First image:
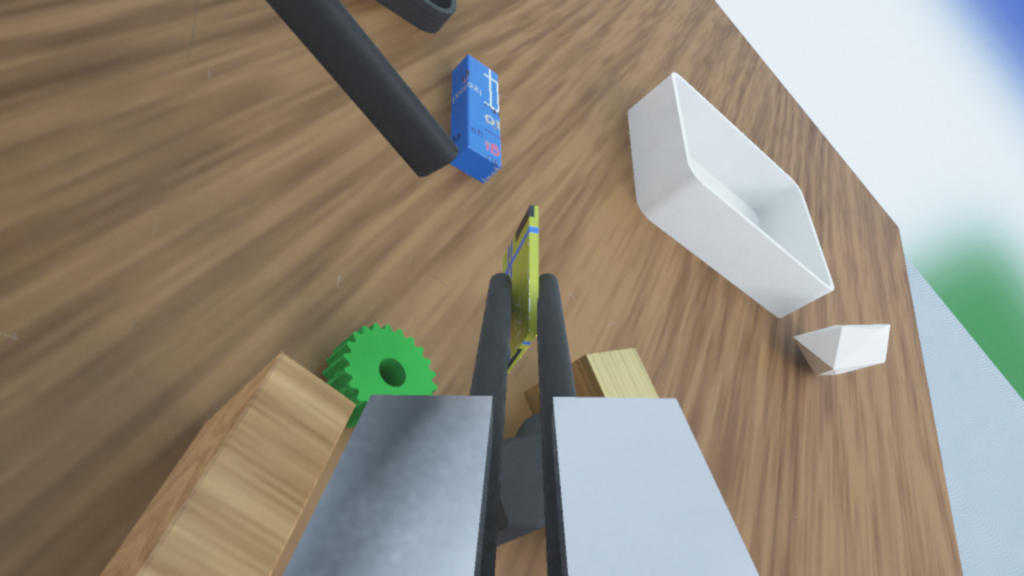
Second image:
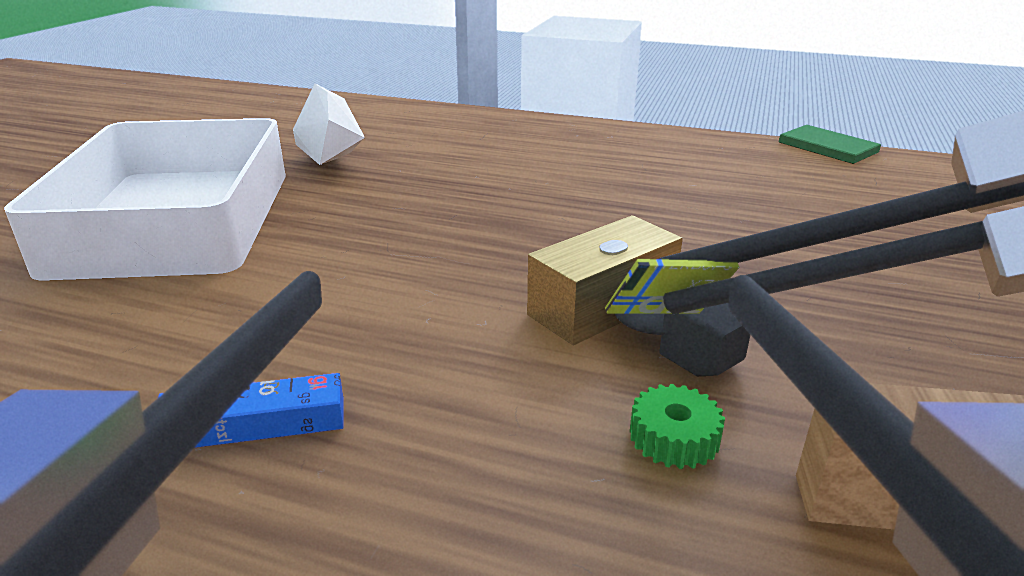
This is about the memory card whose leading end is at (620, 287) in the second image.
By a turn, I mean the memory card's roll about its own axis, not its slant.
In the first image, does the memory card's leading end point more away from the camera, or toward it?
away
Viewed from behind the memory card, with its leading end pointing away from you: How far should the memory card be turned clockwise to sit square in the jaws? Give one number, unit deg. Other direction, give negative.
-16
